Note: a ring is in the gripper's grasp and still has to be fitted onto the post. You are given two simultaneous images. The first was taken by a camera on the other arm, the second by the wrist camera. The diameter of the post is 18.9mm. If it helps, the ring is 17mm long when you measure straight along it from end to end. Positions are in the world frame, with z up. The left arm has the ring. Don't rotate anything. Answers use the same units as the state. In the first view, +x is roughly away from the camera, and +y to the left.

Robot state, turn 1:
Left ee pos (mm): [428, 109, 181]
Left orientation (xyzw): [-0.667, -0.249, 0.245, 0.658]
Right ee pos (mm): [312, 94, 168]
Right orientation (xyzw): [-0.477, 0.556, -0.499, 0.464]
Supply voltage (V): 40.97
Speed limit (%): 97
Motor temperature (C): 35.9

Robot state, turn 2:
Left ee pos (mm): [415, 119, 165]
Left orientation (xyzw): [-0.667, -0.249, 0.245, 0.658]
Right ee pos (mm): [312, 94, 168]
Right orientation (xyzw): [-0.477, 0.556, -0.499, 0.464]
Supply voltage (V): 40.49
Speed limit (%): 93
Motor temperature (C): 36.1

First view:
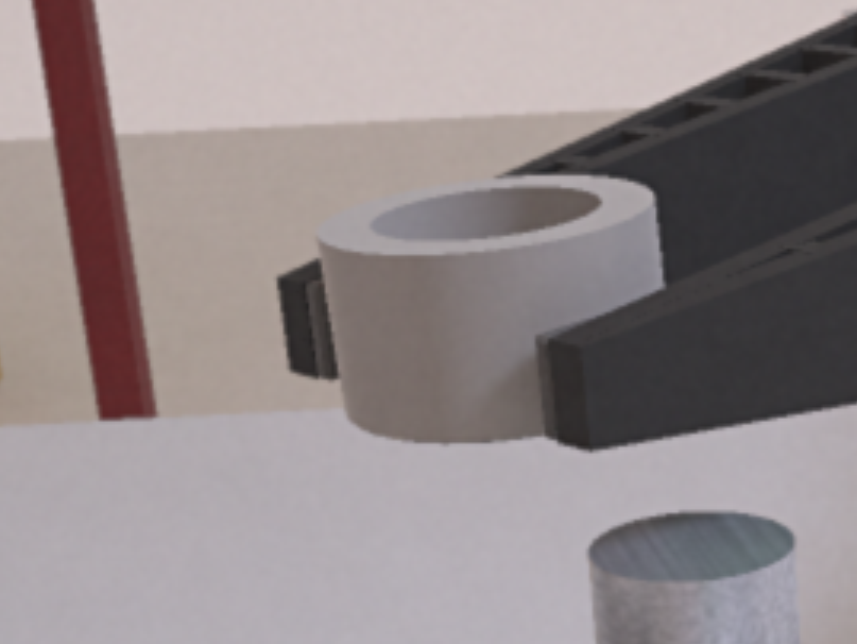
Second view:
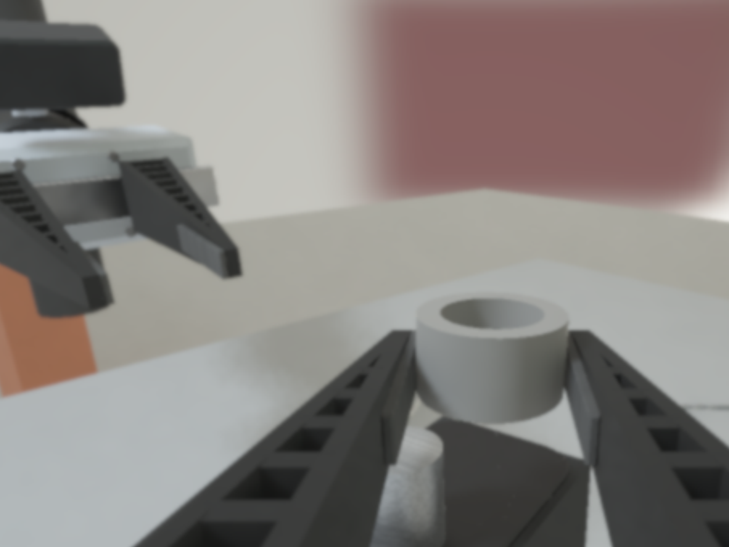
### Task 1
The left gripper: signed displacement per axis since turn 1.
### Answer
[-13, 10, -16]
